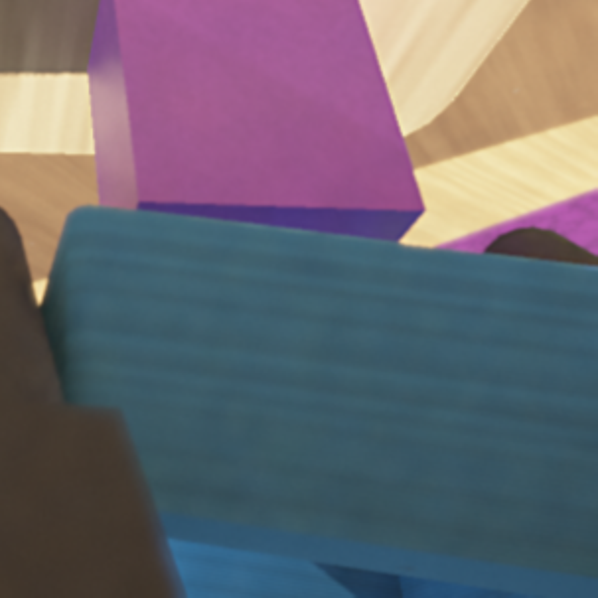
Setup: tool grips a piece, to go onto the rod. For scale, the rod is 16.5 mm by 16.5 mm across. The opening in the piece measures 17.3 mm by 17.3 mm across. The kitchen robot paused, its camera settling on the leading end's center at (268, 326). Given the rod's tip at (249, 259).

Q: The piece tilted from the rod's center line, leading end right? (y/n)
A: Yes
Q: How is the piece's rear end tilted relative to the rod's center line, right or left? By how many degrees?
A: 4° left
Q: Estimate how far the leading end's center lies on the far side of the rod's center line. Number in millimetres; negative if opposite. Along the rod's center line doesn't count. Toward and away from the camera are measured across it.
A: -1
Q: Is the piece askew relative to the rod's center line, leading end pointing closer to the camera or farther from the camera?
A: Farther
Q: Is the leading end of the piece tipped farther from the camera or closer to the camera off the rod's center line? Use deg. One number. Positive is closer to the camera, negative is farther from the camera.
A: -2
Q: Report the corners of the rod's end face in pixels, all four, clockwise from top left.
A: (138, 201), (427, 210), (343, 307), (107, 298)
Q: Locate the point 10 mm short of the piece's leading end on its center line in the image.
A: (292, 517)
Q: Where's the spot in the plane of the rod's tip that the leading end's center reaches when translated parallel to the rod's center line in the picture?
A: (253, 251)
